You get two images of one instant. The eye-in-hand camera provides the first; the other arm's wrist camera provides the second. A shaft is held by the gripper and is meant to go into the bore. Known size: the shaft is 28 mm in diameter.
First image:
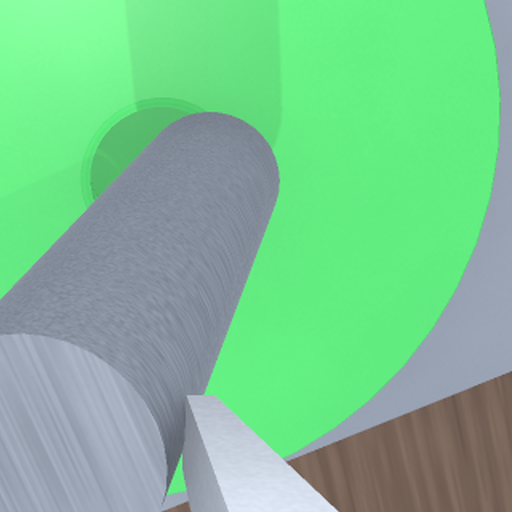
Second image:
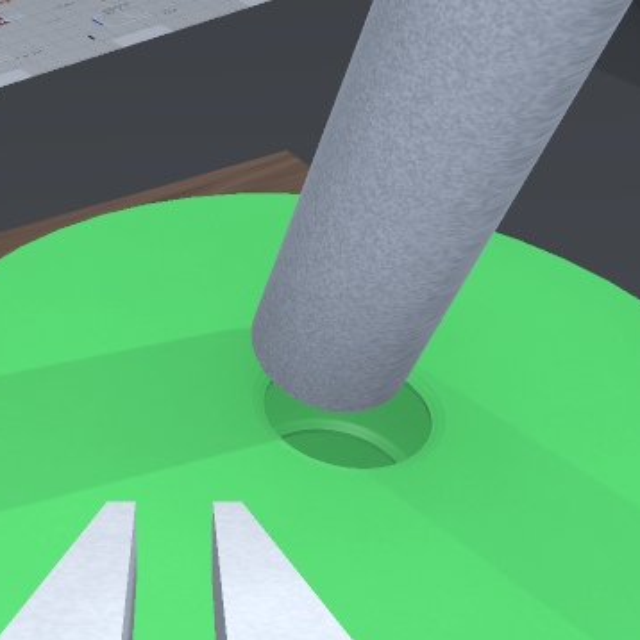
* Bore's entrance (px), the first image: [159, 177]
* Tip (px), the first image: [209, 181]
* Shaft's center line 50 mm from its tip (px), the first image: [165, 251]
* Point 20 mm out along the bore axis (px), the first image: [168, 198]
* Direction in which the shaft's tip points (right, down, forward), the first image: [0.27, -0.37, 0.89]
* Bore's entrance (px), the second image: [348, 405]
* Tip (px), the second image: [330, 344]
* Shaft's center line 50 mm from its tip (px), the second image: [439, 120]
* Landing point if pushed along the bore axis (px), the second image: [325, 371]
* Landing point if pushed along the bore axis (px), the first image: [205, 176]
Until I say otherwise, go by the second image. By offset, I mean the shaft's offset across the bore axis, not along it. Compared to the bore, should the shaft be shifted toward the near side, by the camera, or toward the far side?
Toward the near side, 8 mm.
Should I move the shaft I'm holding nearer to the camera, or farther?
I should move it nearer.
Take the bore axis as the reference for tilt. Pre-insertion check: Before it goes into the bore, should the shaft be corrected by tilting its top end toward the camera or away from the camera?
Its top end should be tilted 12° away from the camera.
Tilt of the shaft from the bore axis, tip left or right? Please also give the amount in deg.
Left, 9°
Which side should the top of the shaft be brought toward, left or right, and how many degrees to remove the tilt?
Left, 9°
